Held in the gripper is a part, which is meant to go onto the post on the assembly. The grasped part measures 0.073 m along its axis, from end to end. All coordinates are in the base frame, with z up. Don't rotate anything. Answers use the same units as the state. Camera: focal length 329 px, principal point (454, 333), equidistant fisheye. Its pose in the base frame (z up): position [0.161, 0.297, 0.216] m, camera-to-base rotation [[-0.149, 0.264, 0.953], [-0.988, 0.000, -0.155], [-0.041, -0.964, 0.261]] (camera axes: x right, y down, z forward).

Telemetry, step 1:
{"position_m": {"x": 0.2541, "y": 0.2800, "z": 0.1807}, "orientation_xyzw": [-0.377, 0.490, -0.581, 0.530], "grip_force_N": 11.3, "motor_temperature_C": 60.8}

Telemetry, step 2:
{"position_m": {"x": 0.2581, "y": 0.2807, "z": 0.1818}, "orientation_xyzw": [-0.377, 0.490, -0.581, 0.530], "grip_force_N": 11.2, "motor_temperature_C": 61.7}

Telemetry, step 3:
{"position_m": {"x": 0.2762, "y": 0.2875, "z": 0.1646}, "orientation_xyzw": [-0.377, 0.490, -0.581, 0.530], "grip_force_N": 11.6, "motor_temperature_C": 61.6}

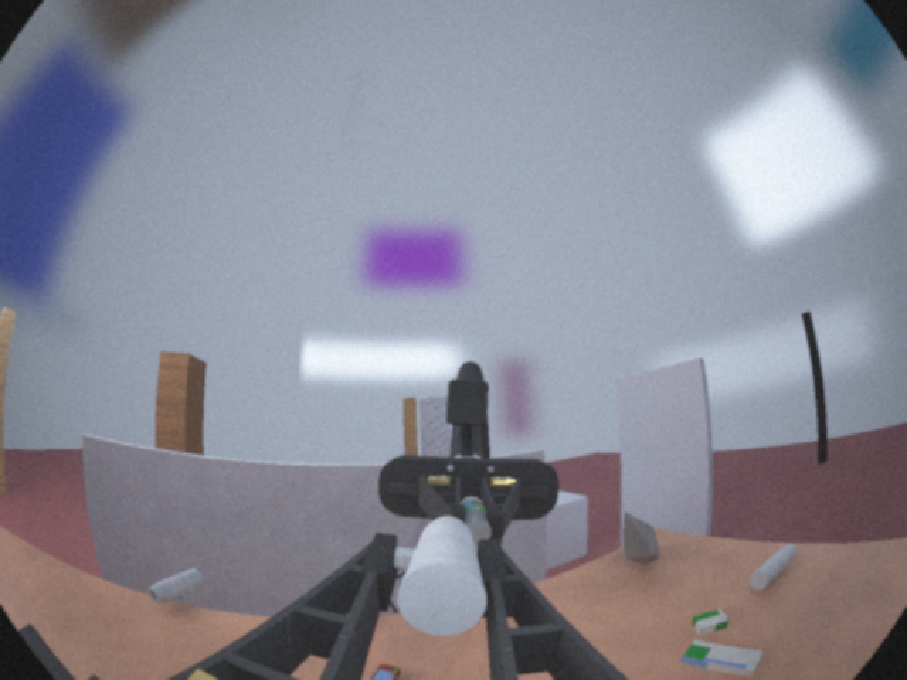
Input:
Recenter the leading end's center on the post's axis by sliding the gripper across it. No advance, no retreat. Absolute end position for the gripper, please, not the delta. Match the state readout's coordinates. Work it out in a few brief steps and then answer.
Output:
Now at {"x": 0.2762, "y": 0.2875, "z": 0.1646}
Move by {"x": -0.0027, "y": -0.0152, "z": -0.0045}
x: 0.2762 - 0.0027 = 0.2735
y: 0.2875 - 0.0152 = 0.2723
z: 0.1646 - 0.0045 = 0.1601
=> {"x": 0.2735, "y": 0.2723, "z": 0.1601}

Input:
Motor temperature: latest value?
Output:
61.6 C

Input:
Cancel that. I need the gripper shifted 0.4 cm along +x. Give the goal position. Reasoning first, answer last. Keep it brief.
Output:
Now at {"x": 0.2762, "y": 0.2875, "z": 0.1646}
Move by {"x": 0.0040, "y": 0.0000, "z": 0.0000}
x: 0.2762 + 0.0040 = 0.2802
y: 0.2875 + 0.0000 = 0.2875
z: 0.1646 + 0.0000 = 0.1646
=> {"x": 0.2802, "y": 0.2875, "z": 0.1646}
